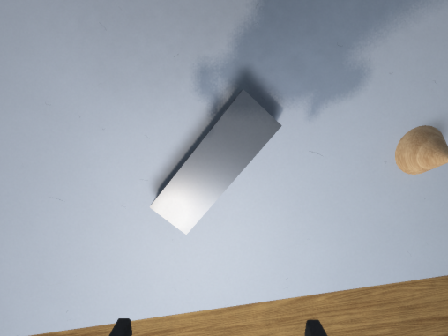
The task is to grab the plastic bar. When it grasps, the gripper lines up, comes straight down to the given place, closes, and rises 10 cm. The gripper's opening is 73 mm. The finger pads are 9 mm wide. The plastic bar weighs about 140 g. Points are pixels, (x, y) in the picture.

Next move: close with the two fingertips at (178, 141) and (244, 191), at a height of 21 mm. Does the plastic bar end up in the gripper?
Yes
